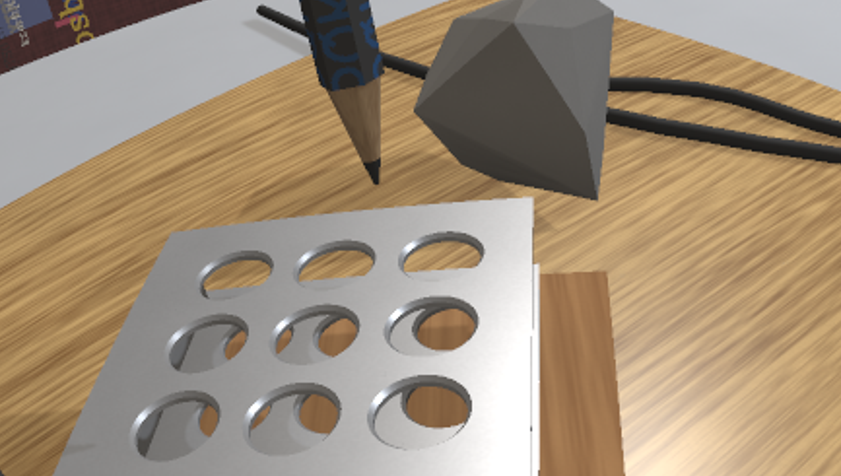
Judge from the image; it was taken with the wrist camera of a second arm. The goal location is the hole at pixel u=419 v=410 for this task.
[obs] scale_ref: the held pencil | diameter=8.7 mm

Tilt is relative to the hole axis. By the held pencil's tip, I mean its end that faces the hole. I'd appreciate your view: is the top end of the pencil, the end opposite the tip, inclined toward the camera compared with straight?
No
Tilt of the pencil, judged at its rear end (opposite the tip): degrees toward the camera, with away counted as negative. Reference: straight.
-6°
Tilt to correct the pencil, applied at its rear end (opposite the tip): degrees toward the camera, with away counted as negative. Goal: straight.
6°
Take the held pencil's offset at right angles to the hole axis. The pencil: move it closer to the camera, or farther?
Closer
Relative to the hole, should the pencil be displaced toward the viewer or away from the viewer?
Toward the viewer
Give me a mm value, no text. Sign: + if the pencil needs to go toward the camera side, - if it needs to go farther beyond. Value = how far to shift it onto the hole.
7.5
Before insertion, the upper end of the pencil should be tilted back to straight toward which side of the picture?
Right
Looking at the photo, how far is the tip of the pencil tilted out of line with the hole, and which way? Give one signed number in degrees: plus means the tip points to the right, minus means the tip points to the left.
2°
